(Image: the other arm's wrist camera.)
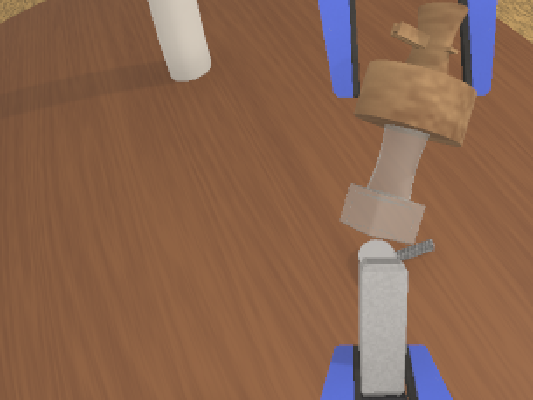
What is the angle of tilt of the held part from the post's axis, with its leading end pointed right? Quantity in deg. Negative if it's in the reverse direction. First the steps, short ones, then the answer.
Leading end at (376, 232)
50 mm back along its center line: (422, 76)
If it were straight, that would be at (375, 68)
The difference has a component of 47.2 px right
At about 3.34 px/mm, that's 47.2 / 3.34 = 14.1 mm
Its rear end leans asin(14.1 / 50) = 16° that way, so its leading end points left
=> -16
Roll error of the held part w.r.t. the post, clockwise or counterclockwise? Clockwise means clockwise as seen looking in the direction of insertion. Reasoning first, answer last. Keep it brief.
Across its leading end, its midline runs from (352, 227) to (398, 237)
Matched to the post, that would run from (348, 224) to (403, 240)
So it's rolled about 31° counterclockwise
=> Counterclockwise
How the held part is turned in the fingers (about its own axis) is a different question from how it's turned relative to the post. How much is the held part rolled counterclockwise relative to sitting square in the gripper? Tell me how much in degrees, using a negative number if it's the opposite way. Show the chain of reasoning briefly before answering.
Across its leading end, its midline runs from (352, 227) to (398, 237)
Square in the fingers, that would run from (348, 224) to (403, 240)
So it's rolled about 31° counterclockwise
=> +31
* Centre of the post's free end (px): (382, 260)
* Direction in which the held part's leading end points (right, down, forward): [-0.28, 0.94, 0.20]
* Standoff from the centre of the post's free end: 7.7 mm
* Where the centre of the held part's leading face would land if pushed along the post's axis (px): (376, 257)
